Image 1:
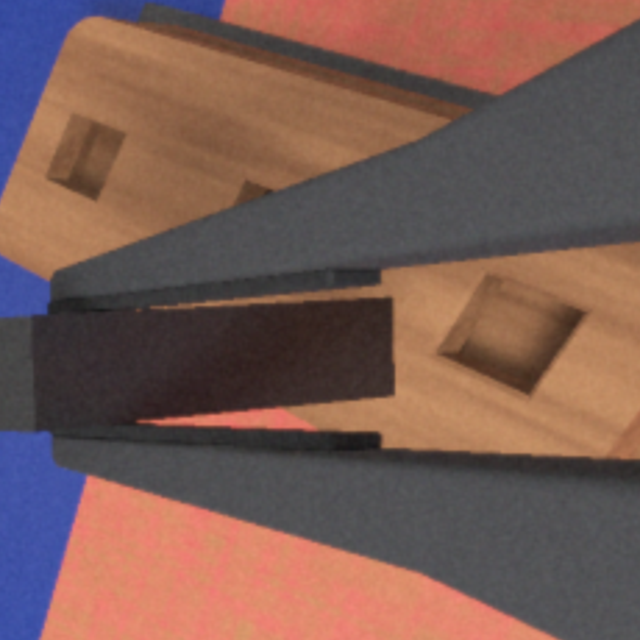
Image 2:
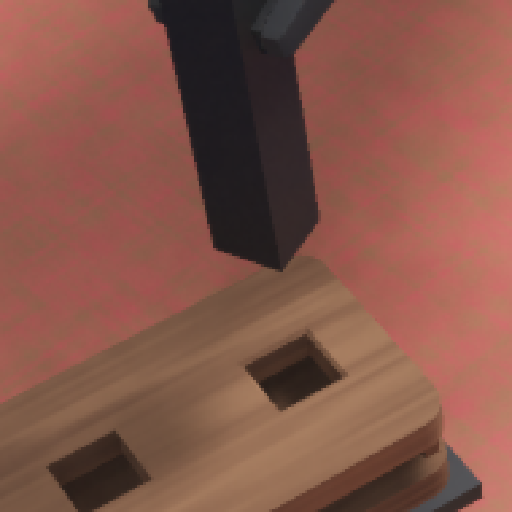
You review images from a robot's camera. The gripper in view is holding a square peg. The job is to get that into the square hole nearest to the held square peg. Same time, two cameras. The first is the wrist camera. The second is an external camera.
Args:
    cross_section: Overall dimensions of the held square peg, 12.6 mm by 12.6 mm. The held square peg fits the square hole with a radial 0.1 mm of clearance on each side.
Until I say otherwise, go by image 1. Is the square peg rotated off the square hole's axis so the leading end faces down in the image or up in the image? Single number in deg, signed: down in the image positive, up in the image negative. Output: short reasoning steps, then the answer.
Leading end at (340, 348)
50 mm back along its center line: (58, 369)
If it were straight, that would be at (61, 362)
The difference has a component of 7.6 px down in the image
At about 8.63 px/mm, that's 7.6 / 8.63 = 0.9 mm
Its rear end leans asin(0.9 / 50) = 1° that way, so its leading end points up in the image
Final answer: -1
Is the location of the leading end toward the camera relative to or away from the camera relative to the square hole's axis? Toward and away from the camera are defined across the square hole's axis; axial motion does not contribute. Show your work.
Image 1: leading end at (340, 348), square hole at (504, 333)
Image 2: leading end at (267, 234), square hole at (292, 369)
Let g be the gap along the axis, d the offset away from image 1's camera, and s the offset downward in image 1
s ≈ 1.0 mm
In image 1 it looks 15.9 mm out along the axis: 0.44 g + 0.9 d = 15.9
In image 2 it looks 22.2 mm out along the axis: 0.67 g - 0.59 d - 0.46 s = 22.2
Solving: g = 34.5 mm, d = 0.8 mm
Final answer: Away
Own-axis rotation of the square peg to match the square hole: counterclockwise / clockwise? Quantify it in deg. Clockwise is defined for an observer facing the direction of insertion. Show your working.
Across its leading end, its midline runs from (338, 300) to (341, 396)
Matched to the square hole, that would run from (365, 305) to (315, 390)
So it's rolled about 30° counterclockwise
Final answer: Clockwise, 30°
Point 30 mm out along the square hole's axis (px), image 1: (370, 339)
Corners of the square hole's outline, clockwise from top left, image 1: (483, 273), (583, 312), (525, 395), (432, 353)
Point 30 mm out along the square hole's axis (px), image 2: (268, 249)
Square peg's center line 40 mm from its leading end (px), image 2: (231, 45)
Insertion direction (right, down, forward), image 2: [0.05, 0.61, 0.79]
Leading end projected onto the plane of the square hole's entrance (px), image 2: (295, 374)
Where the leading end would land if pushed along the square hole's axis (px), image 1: (497, 341)
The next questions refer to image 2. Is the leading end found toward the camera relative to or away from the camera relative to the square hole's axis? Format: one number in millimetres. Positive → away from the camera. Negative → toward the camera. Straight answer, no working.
-1.3
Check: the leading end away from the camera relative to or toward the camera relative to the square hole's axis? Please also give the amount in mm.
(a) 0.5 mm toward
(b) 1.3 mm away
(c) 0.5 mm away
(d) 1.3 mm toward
d
